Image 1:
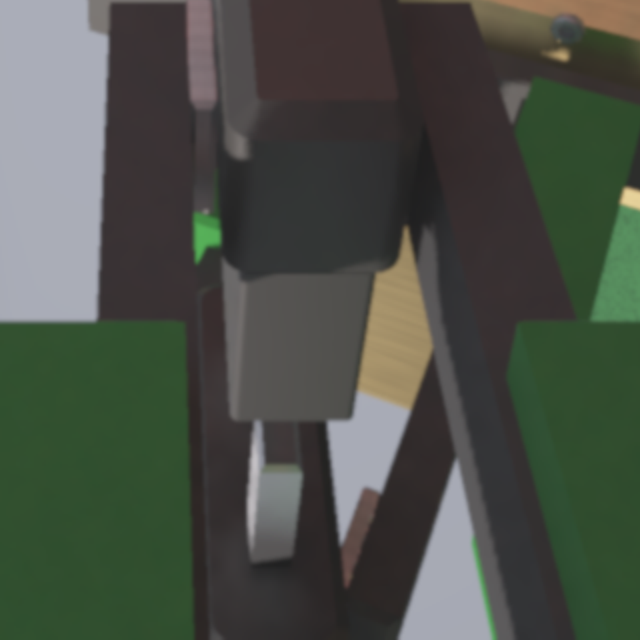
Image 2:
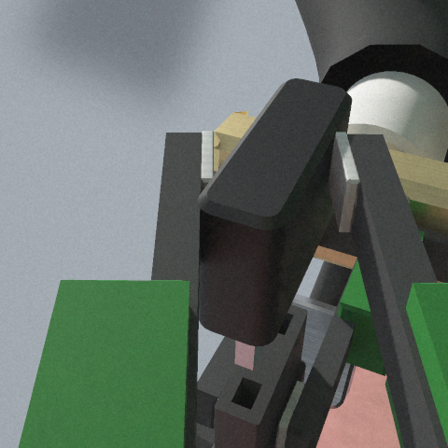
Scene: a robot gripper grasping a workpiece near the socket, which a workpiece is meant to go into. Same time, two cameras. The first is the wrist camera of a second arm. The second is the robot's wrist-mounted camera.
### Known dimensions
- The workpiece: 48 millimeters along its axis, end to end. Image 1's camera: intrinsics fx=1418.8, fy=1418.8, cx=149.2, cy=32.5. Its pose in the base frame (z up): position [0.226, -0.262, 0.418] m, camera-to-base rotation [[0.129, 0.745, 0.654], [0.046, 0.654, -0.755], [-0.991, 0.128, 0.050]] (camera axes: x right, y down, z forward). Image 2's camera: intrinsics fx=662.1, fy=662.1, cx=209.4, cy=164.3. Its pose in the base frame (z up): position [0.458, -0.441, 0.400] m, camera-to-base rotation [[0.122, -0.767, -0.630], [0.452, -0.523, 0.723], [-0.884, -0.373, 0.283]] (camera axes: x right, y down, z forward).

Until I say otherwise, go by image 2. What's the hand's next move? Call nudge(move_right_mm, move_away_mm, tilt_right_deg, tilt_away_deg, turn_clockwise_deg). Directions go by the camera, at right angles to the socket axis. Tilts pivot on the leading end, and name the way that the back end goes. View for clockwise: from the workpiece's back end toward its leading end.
nudge(0.0, 0.0, 0, 0, 0)
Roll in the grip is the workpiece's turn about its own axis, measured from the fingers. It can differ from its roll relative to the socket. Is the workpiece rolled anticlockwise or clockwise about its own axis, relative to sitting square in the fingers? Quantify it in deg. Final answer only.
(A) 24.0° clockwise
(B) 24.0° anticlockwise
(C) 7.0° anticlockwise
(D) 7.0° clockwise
A
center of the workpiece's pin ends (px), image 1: (270, 342)
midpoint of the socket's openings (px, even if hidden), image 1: (278, 260)
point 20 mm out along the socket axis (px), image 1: (266, 387)
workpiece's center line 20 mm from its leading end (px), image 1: (261, 455)
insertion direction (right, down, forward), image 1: [0.00, -0.76, -0.66]
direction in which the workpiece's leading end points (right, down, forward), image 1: [0.00, -0.75, -0.66]
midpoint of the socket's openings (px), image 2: (264, 355)
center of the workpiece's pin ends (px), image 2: (267, 319)
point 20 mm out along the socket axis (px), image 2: (269, 295)
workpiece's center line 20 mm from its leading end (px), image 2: (273, 253)
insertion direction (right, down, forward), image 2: [-0.01, 0.81, 0.59]
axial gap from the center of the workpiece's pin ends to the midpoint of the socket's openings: 12.5 mm
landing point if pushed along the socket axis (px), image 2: (264, 355)
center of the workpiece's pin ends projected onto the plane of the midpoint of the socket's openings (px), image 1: (278, 260)
